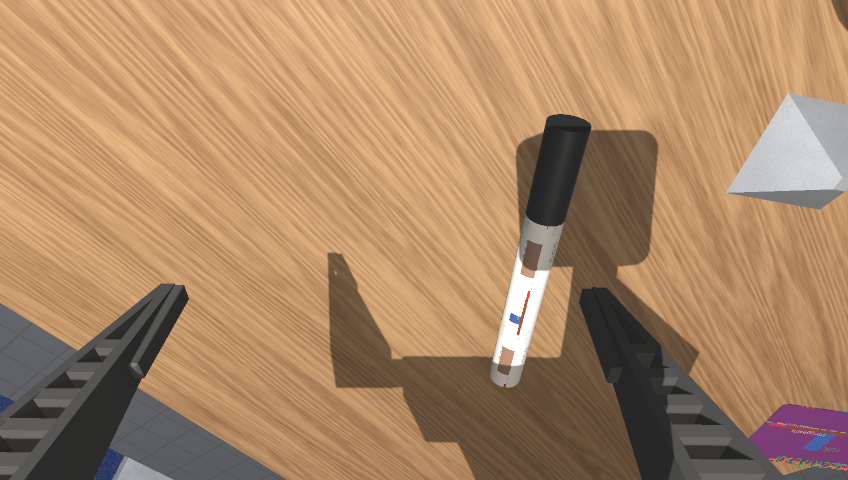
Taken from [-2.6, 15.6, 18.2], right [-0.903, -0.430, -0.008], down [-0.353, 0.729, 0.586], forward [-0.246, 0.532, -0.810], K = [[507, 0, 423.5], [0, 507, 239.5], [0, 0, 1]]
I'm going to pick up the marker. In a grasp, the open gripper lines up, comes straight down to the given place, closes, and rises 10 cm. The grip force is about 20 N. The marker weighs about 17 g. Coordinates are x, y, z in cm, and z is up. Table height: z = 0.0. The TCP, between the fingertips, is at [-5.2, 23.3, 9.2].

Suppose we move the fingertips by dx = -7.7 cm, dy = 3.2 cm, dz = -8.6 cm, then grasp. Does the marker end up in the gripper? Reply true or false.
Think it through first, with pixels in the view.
Open fingertips: [424, 267] and [633, 269]
Their height above the table: 0.6 cm
Way in: clear.
The fingers overlap it by 1.0 cm from their tips.
Width at the pads: 1.5 cm
Once gripped, the pads press on it head-on.
Weight: about 17 g
Center of mass: [531, 271], 0.0 cm horizontally from the middle of where it's gripped
The pads can hold that.
Answer: true
